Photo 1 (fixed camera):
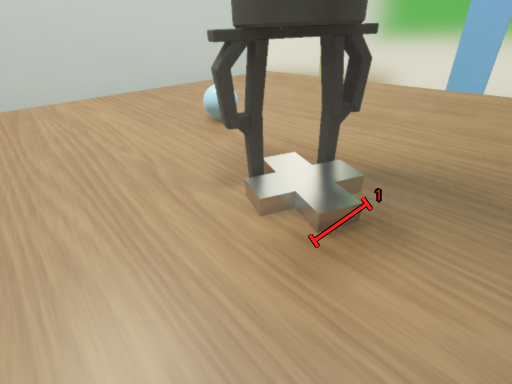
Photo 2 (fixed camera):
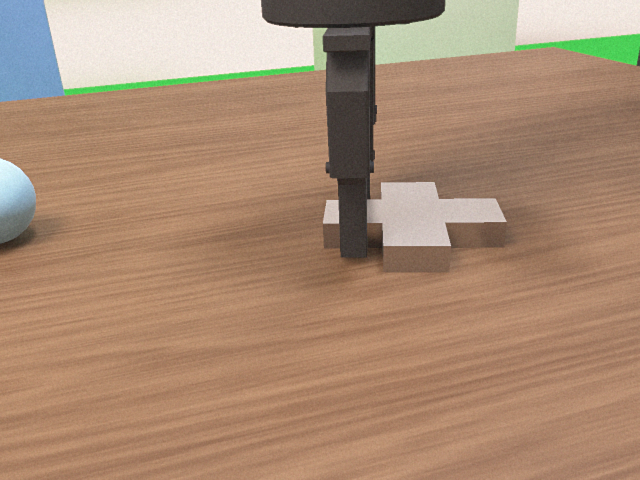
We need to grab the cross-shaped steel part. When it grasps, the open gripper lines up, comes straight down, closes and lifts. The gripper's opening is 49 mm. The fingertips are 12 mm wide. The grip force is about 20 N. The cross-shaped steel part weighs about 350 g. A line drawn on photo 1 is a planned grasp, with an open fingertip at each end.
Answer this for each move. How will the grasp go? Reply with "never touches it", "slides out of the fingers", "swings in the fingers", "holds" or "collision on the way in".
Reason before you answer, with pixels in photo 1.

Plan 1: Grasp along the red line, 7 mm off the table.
Open fingertips: (313, 240) and (366, 203)
Way in: clear.
The fingers overlap it by 6 mm from their tips.
They meet a corner or a slope.
That's too steep for friction to hold.
Answer: slides out of the fingers
